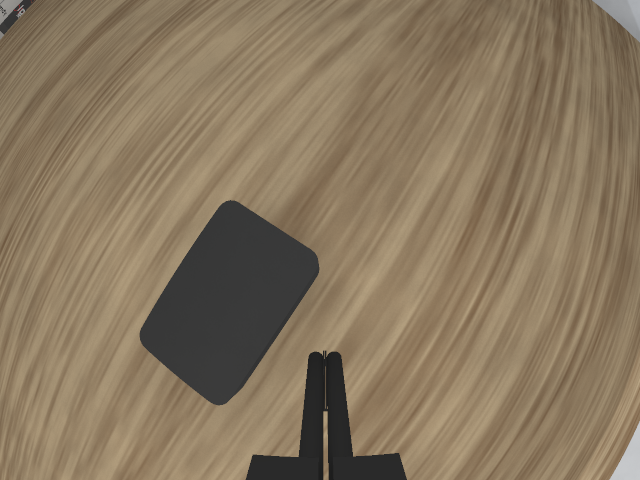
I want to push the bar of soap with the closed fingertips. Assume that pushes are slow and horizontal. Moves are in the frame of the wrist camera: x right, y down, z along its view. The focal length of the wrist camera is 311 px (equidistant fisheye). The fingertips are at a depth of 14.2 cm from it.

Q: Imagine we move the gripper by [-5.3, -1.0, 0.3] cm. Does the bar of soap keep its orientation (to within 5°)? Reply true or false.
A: false

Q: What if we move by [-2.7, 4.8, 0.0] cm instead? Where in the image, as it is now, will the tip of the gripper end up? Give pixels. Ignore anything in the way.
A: [275, 445]

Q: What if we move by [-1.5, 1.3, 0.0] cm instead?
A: [295, 392]
